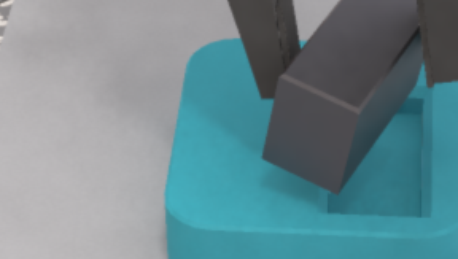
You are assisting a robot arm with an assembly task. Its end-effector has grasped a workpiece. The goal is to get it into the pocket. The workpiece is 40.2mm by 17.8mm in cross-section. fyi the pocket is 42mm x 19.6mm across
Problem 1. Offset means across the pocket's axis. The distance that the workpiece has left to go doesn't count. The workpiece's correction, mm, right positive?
8 mm
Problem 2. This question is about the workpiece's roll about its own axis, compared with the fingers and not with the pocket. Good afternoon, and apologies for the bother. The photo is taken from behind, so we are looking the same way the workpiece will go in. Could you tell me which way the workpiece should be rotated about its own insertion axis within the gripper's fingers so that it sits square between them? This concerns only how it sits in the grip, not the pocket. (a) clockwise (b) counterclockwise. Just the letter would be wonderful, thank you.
b
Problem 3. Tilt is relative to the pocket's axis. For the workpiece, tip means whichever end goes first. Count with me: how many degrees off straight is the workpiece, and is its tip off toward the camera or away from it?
7 degrees, away from the camera.
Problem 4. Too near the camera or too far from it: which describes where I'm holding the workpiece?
Too near the camera.
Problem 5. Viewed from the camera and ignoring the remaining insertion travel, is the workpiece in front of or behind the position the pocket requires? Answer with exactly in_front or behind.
in_front
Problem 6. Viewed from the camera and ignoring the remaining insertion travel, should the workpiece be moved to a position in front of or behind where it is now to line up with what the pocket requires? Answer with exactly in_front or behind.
behind
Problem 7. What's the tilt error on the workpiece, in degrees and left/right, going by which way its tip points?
9° left
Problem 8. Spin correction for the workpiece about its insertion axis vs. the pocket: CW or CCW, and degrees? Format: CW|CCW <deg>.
CCW 22
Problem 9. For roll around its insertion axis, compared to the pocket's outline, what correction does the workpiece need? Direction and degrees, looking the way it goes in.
Counterclockwise 22°
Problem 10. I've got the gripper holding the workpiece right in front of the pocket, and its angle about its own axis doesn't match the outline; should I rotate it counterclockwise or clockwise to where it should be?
Rotate it 22° counterclockwise.
